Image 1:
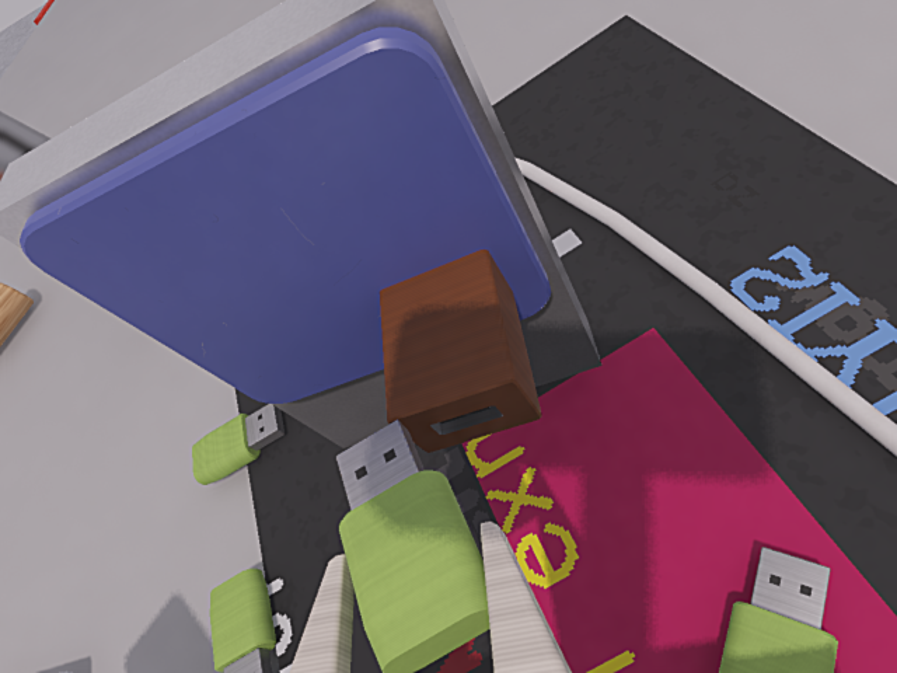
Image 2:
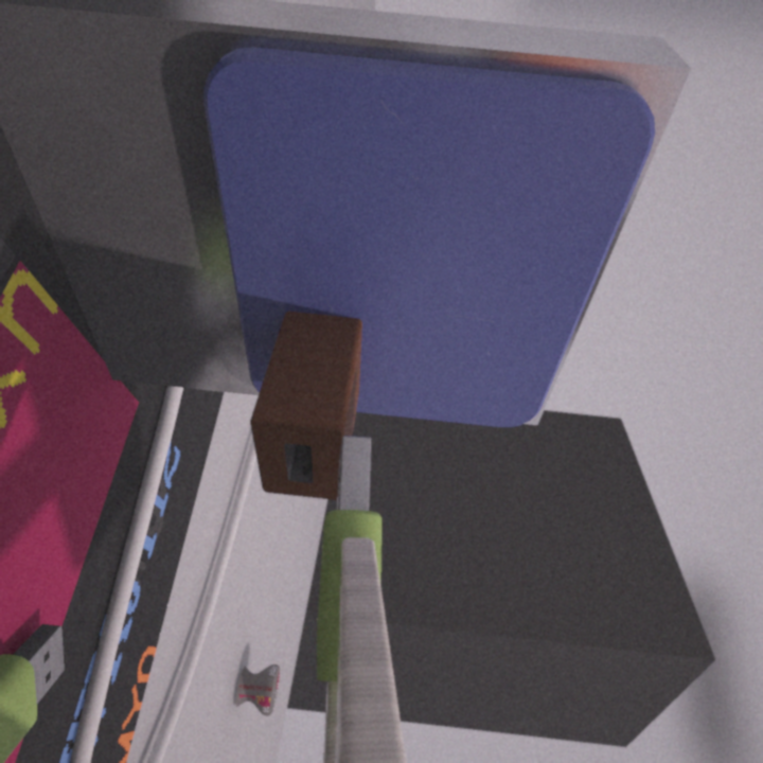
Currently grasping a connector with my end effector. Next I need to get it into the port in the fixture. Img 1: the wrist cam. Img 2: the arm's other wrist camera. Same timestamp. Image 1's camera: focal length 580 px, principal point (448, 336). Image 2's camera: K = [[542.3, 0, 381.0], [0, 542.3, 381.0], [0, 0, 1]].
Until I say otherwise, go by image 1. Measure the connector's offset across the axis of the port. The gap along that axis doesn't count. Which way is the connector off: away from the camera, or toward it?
toward

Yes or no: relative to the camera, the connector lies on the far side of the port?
No

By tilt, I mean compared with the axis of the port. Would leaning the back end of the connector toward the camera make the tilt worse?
Yes

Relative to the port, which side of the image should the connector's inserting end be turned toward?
Right

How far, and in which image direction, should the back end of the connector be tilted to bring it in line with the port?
14° to the left

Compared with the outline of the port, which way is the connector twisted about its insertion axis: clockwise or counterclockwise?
It's twisted clockwise.

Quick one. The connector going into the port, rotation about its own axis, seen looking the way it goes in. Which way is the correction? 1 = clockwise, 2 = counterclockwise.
2

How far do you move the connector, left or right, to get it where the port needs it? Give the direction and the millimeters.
16.5 mm right
